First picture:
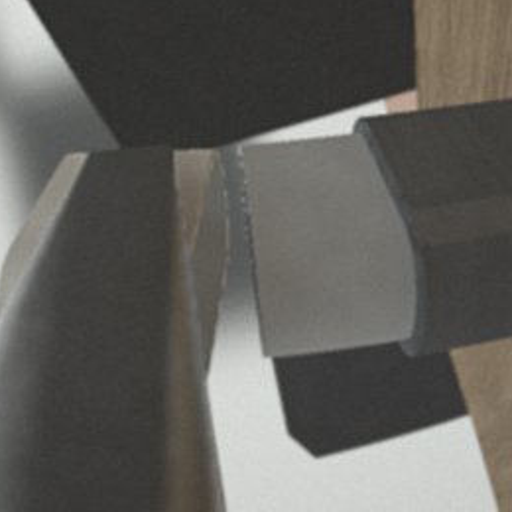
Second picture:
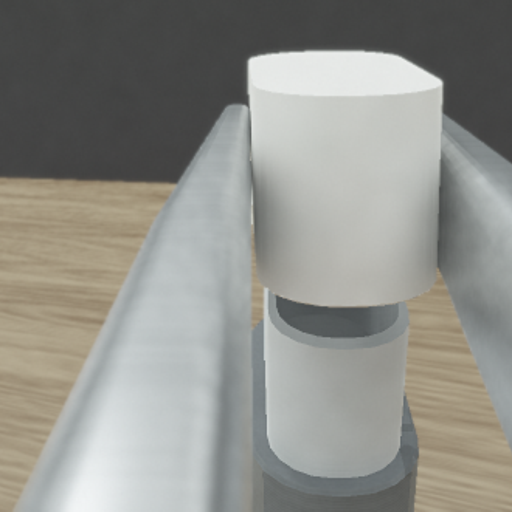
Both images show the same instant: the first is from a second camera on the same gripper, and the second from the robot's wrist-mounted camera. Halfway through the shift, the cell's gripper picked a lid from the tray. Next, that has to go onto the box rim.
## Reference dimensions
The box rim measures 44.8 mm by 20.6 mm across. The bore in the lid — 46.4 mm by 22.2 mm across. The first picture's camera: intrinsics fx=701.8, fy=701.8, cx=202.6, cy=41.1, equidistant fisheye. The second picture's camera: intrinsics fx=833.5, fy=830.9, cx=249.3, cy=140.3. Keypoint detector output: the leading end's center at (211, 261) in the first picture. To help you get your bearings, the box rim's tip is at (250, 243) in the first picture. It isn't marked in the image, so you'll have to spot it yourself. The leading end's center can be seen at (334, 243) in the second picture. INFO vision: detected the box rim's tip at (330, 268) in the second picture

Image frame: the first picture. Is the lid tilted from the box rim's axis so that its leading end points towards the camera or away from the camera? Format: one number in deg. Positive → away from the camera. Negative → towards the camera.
-7
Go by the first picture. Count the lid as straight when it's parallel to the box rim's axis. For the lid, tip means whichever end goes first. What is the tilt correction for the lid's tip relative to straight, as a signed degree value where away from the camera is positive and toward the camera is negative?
+7°
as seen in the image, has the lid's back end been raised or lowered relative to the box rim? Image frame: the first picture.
it's been raised.
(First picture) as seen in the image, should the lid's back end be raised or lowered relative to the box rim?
it should be lowered.
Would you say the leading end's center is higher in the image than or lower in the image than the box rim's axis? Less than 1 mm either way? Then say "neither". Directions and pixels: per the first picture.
Lower
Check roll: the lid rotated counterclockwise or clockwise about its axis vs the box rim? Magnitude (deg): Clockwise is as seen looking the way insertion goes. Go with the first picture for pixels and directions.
1 degree counterclockwise
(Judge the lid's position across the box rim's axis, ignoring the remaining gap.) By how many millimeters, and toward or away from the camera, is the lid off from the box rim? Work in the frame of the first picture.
3 mm toward the camera.
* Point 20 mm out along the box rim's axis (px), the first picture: (130, 253)
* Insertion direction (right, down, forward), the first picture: [1.00, -0.10, -0.02]
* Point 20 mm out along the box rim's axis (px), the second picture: (334, 153)
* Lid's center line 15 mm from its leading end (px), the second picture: (334, 148)
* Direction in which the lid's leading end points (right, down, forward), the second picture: [0.02, 0.98, 0.21]
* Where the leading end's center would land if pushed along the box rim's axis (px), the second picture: (332, 281)
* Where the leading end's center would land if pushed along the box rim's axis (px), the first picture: (252, 257)
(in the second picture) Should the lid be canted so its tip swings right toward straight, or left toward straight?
Left
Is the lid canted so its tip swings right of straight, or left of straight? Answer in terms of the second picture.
Right
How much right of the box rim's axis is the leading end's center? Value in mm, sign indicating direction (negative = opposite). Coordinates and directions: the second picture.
0
